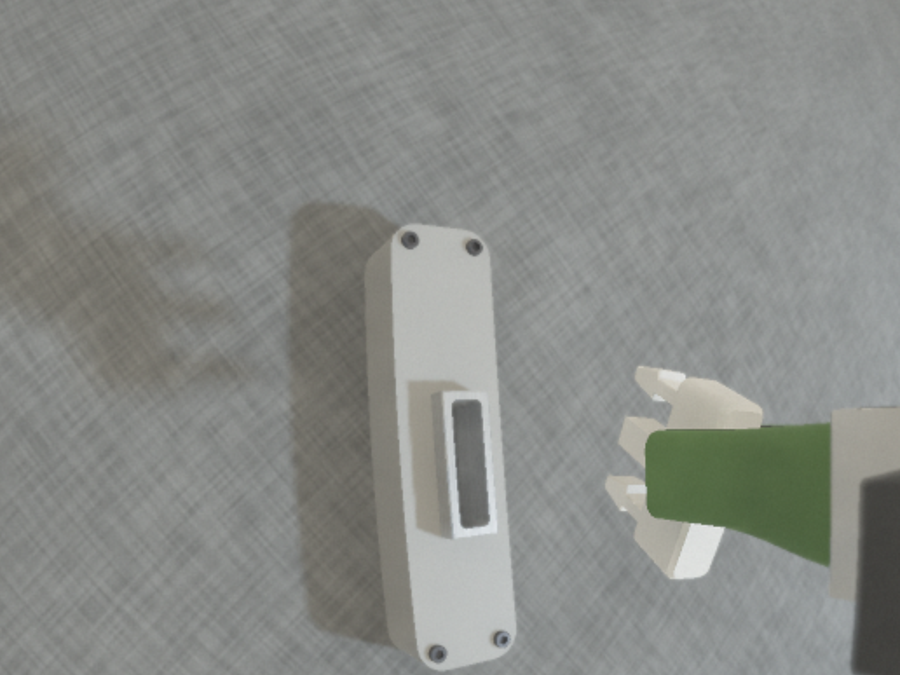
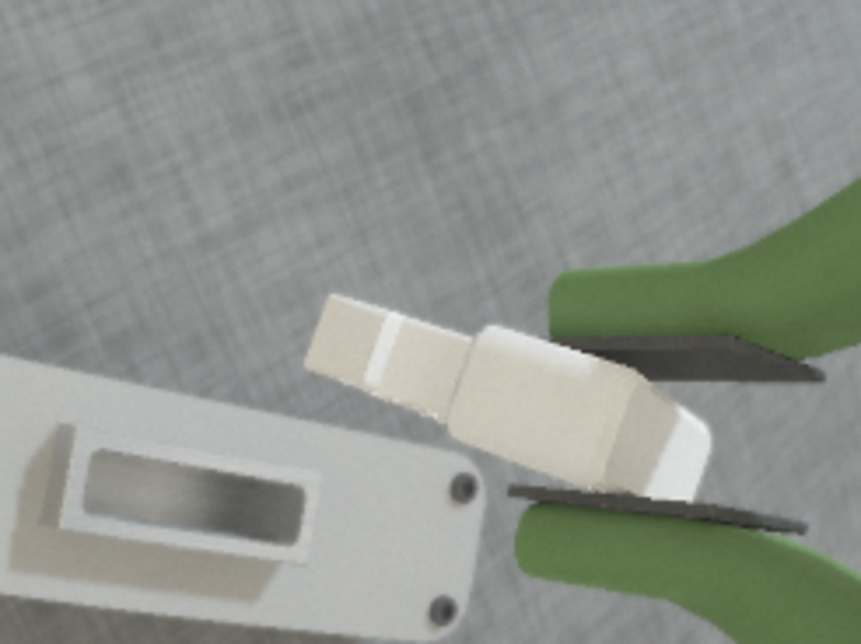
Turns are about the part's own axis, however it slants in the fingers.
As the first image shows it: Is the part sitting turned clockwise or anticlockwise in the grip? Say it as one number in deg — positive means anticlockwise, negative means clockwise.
-2
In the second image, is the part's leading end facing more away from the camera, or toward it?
Away
